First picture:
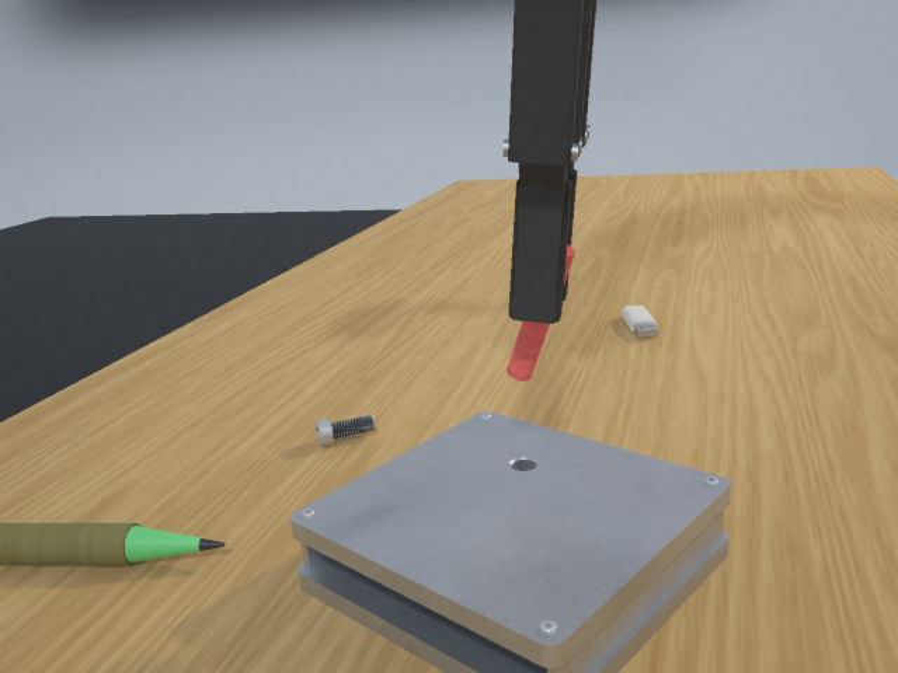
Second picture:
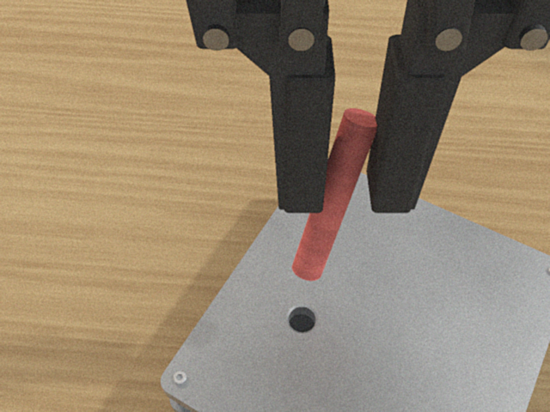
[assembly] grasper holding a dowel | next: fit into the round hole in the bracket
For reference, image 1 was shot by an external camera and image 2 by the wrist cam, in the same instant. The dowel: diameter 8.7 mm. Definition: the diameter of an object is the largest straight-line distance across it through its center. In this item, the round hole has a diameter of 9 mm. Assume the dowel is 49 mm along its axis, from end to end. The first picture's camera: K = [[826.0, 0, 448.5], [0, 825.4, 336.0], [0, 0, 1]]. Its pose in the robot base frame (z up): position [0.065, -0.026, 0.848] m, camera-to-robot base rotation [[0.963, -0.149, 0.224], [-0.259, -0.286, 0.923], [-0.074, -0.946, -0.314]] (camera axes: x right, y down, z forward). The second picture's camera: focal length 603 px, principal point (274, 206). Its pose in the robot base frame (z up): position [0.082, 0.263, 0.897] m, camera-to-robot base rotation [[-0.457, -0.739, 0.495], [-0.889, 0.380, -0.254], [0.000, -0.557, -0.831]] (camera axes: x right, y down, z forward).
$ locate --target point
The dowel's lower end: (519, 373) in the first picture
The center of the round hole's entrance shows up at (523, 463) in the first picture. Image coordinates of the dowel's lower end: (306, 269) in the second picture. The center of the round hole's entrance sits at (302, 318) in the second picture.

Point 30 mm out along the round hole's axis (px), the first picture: (519, 383)
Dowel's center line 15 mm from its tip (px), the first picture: (531, 337)
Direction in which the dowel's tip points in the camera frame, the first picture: [-0.21, 0.79, 0.58]
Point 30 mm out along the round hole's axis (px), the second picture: (306, 276)
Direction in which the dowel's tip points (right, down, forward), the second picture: [-0.23, 0.79, 0.57]
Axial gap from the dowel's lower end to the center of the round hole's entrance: 34 mm
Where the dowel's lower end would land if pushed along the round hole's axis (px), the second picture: (302, 318)
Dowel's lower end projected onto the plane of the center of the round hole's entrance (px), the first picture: (523, 463)

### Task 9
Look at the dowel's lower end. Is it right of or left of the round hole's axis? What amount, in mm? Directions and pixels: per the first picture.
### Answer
0 mm

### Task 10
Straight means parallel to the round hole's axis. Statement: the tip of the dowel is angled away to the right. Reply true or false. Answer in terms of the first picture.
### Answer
false

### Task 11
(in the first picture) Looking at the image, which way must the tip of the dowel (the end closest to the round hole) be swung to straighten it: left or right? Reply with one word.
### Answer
right

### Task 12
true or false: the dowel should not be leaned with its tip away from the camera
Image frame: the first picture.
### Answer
true

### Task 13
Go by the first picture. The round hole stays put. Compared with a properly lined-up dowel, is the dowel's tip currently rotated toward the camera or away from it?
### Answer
The tip is rotated 17.0° away from the camera.

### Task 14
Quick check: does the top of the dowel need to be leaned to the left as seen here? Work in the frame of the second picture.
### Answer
Yes.

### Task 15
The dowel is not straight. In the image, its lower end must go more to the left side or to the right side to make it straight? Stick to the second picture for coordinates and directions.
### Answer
right
